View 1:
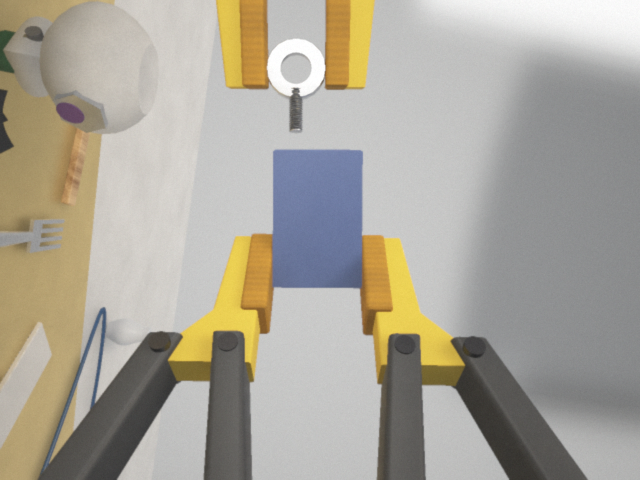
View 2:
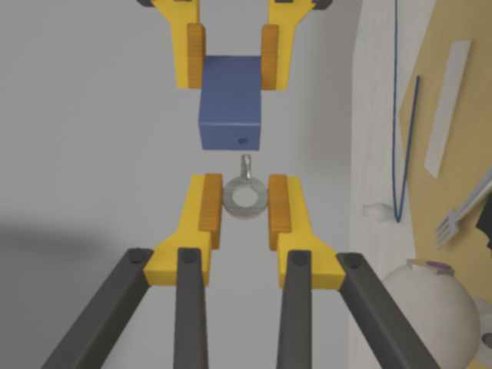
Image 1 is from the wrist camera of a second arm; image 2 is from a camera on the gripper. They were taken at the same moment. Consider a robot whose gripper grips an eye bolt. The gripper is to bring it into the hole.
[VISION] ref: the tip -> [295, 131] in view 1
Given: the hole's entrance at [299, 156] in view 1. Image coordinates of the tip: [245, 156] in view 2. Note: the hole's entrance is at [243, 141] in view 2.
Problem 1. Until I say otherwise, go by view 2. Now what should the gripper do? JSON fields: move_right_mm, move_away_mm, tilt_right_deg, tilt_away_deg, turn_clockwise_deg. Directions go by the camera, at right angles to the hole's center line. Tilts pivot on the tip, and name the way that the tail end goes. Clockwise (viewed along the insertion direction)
{"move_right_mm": -1.1, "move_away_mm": 0.0, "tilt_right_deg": 0, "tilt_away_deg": 0, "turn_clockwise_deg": 0}
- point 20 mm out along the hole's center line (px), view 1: [299, 86]
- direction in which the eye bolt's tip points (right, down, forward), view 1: [-0.01, 1.00, 0.01]
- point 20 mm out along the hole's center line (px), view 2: [242, 185]
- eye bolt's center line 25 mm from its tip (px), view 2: [244, 215]
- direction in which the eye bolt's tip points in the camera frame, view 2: [0.02, -0.88, 0.48]
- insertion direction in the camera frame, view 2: [0.02, -0.88, 0.48]
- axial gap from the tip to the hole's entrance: 7.0 mm
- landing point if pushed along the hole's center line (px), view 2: [246, 141]
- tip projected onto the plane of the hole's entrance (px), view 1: [295, 156]
